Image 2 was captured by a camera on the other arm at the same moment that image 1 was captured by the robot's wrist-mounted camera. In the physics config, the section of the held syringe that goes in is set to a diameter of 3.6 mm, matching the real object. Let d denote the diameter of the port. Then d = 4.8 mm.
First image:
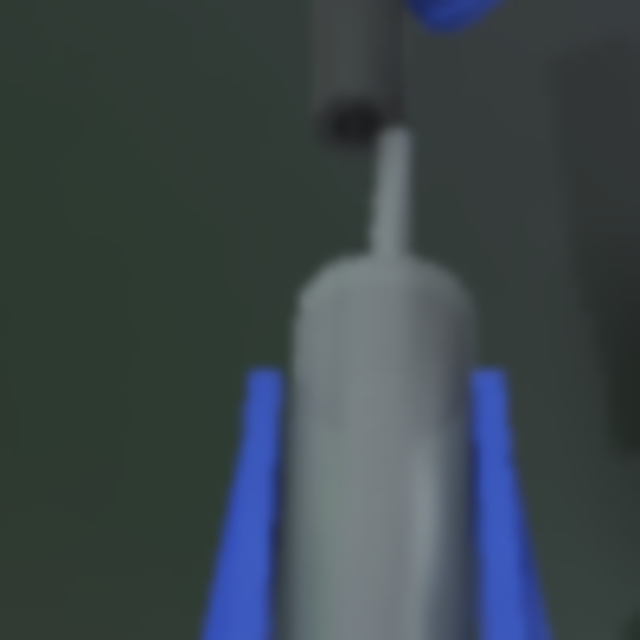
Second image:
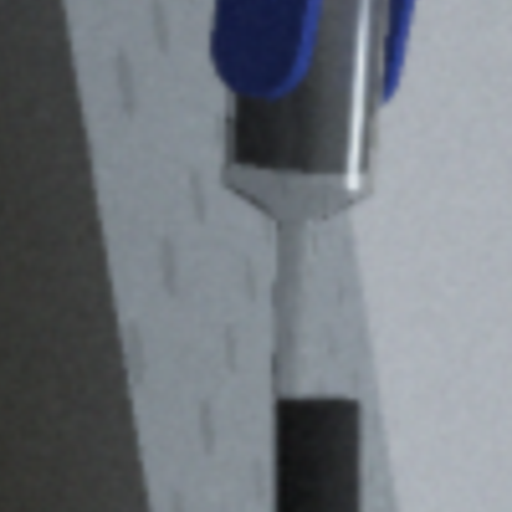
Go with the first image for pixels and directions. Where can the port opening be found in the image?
(360, 126)
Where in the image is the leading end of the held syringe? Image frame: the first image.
(398, 141)
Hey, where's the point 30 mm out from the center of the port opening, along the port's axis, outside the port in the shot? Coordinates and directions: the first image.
(358, 419)
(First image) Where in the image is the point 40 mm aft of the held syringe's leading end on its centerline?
(375, 538)
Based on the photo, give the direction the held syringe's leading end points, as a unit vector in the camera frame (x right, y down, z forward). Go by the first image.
[0.04, -0.79, 0.61]
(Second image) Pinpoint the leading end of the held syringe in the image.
(286, 398)
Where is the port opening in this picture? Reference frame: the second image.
(318, 399)
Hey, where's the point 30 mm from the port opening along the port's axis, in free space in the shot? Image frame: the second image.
(322, 68)
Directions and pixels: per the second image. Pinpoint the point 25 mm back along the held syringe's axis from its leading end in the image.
(302, 121)
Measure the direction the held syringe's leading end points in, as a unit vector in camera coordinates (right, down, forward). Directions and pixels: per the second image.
[-0.06, 0.99, 0.16]
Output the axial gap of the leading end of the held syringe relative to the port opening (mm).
0.2 mm
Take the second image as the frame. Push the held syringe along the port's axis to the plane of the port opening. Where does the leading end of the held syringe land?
(286, 400)
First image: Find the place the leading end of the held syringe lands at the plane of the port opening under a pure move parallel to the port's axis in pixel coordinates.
(398, 139)
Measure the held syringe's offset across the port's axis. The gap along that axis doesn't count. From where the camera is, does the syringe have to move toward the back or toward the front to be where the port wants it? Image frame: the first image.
front
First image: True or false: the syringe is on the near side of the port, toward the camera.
False
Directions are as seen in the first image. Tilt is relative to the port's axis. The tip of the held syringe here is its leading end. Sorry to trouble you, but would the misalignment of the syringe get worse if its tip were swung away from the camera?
Yes
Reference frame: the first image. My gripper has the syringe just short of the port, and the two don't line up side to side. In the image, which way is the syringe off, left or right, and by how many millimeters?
Right, 3.2 mm
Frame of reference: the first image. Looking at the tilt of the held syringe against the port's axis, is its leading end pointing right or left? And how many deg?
Right, 3 deg
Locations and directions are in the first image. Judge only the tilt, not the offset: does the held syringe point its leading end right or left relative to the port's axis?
Right
